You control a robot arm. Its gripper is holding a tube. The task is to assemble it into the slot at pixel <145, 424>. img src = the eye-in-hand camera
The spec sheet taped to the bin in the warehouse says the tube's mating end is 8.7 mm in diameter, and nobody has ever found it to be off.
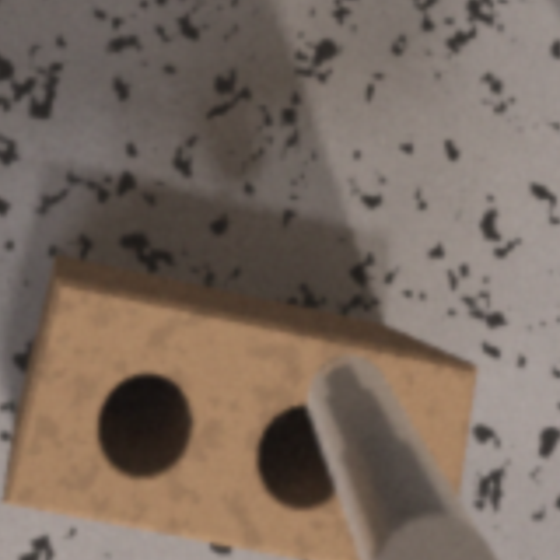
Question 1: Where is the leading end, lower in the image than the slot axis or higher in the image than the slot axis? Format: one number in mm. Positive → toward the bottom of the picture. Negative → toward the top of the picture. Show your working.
Leading end at (348, 397), slot at (145, 424)
Gap along the axis ≈ 30.4 mm
Pushed straight in, it lands at (293, 356)
Its miss has a component of 63.9 px toward the top of the picture
Scale that way ≈ 8.67 px/mm
Offset = 63.9 / 8.67 = 7.4 mm
Answer: -7.4

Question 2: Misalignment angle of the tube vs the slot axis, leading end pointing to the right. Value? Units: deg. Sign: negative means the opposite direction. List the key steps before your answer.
Leading end at (348, 397)
30 mm back along its center line: (398, 502)
If it were straight, that would be at (433, 459)
The difference has a component of 35.3 px to the left
At about 11.98 px/mm, that's 35.3 / 11.98 = 2.9 mm
Its tail end leans asin(2.9 / 30) = 6° that way, so its leading end points to the right
Answer: 6

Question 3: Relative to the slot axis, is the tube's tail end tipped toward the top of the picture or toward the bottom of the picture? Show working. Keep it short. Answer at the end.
Leading end at (348, 397)
30 mm back along its center line: (398, 502)
If it were straight, that would be at (433, 459)
The difference has a component of 42.4 px toward the bottom of the picture
At about 13.74 px/mm, that's 42.4 / 13.74 = 3.1 mm
Its tail end leans asin(3.1 / 30) = 6° that way, so its leading end points toward the top of the picture
Answer: Down

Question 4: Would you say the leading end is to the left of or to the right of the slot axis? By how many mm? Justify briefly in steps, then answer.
Leading end at (348, 397), slot at (145, 424)
Gap along the axis ≈ 30.4 mm
Pushed straight in, it lands at (293, 356)
Its miss has a component of 147.9 px to the right
Scale that way ≈ 7.91 px/mm
Offset = 147.9 / 7.91 = 18.7 mm
Answer: 18.7 mm right

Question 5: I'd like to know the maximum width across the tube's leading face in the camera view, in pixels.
80

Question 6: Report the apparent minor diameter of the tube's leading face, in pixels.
74

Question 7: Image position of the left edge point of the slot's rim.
(97, 426)

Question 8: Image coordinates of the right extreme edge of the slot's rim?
(192, 423)

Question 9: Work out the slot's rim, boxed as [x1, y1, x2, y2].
[97, 373, 192, 477]

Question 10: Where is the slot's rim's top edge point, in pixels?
(146, 373)

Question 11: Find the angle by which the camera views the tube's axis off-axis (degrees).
17
